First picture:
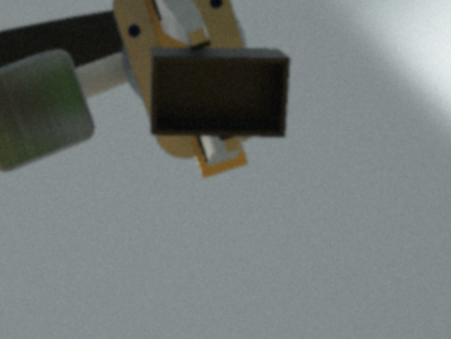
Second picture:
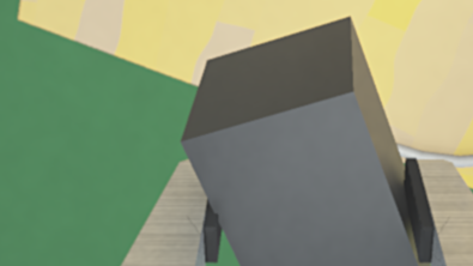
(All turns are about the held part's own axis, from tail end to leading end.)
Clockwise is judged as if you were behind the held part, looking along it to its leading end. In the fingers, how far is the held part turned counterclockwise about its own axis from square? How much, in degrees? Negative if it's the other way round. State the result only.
20
